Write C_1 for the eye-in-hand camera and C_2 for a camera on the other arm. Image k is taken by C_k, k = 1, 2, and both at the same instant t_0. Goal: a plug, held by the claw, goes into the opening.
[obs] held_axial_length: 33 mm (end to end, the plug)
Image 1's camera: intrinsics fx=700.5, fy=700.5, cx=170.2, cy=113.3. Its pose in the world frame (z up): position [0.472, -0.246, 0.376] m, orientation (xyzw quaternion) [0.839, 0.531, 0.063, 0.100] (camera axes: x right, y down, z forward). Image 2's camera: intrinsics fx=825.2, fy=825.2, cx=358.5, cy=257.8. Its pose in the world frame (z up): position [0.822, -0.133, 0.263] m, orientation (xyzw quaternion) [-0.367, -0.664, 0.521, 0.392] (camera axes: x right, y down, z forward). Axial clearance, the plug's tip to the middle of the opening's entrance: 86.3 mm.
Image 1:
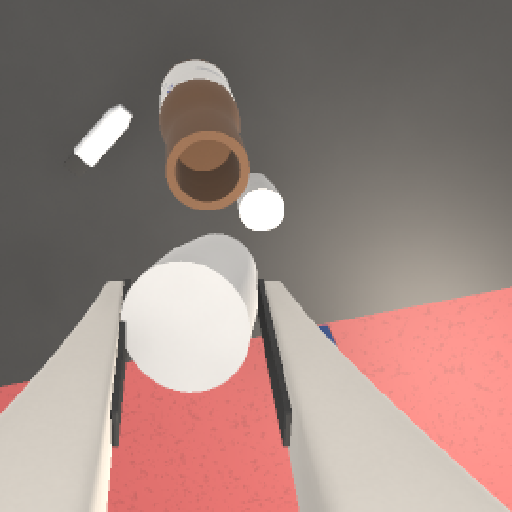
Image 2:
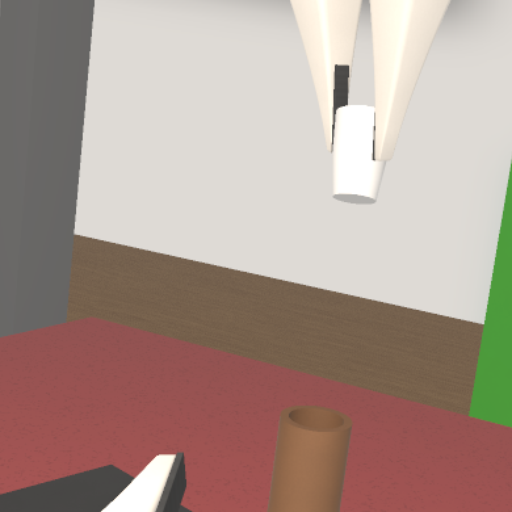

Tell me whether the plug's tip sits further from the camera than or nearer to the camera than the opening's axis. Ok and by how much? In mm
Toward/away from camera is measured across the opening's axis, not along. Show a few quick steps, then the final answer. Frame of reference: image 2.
Image 2: tip at (354, 199), opening at (316, 418)
Image 1: tip at (217, 272), opening at (207, 171)
Let g be the gap along the axis, d the offset away from image 2's camera, and s the offset to the right in image 2
s ≈ 2.9 mm
In image 2 it looks 83.0 mm out along the axis: 0.94 g + 0.34 d = 83.0
In image 1 it looks 21.7 mm out along the axis: 0.32 g - 0.72 d - 0.62 s = 21.7
Solving: g = 86.2 mm, d = 5.7 mm
Answer: Further, 5.7 mm
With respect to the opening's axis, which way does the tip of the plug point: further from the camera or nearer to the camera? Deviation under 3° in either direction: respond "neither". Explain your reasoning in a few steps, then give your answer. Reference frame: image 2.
If it were straight, the plug would be seen about 85° from end-on
It's seen about 102° from end-on
Its tail end leans 102 - 85 = 17° further from the camera, so its tip points nearer to the camera
Answer: Nearer
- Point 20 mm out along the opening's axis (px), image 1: (211, 191)
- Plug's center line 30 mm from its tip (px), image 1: (188, 320)
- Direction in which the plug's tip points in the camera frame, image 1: [0.23, -0.06, 0.97]
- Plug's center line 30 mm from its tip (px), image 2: (363, 123)
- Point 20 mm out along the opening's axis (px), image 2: (323, 369)
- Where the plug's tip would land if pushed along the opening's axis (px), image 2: (324, 414)
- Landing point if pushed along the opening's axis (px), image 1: (200, 155)
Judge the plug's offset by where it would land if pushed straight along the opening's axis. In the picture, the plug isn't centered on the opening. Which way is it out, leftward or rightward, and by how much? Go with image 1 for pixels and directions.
Leftward, 1.5 mm
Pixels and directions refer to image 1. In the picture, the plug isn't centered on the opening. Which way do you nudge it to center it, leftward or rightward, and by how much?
Rightward, 1.5 mm
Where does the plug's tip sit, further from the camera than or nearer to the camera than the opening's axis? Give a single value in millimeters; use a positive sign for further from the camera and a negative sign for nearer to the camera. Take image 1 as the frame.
-6.0
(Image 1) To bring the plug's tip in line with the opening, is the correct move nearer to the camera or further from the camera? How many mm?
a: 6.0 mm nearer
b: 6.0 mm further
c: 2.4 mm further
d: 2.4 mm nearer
b
